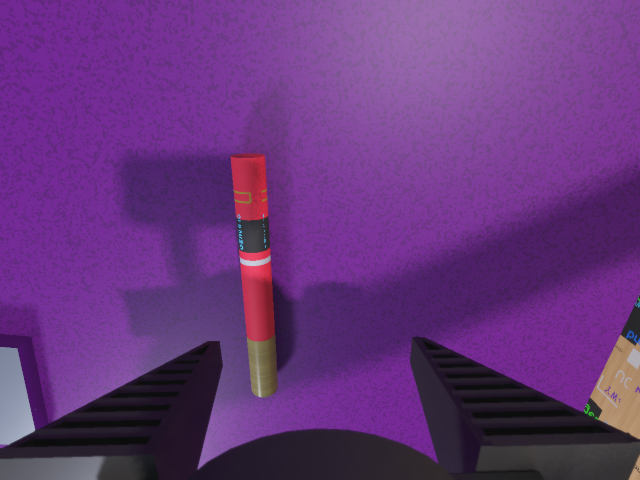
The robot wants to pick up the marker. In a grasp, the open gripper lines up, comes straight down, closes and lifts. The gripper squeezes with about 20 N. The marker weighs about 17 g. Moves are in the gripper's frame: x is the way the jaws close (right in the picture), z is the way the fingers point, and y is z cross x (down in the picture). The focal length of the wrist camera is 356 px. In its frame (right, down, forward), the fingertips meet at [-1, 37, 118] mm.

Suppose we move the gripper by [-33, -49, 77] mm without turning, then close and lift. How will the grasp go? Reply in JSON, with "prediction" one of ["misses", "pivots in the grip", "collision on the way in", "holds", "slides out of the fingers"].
{"prediction": "holds"}

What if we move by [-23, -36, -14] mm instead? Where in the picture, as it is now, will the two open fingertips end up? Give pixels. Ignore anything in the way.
[105, 277] and [349, 273]

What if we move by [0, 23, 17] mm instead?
[237, 371] and [395, 367]

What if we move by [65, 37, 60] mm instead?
[379, 332] and [498, 330]
